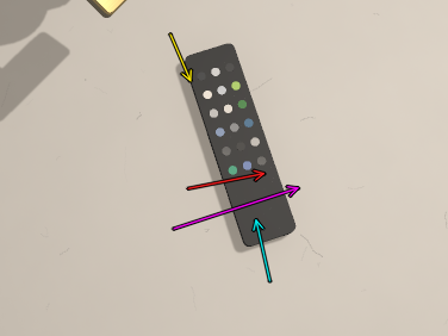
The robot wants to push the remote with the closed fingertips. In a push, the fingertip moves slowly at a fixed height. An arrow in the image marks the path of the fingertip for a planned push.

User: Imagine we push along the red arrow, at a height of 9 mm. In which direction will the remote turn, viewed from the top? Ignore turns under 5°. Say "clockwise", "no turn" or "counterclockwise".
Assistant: counterclockwise
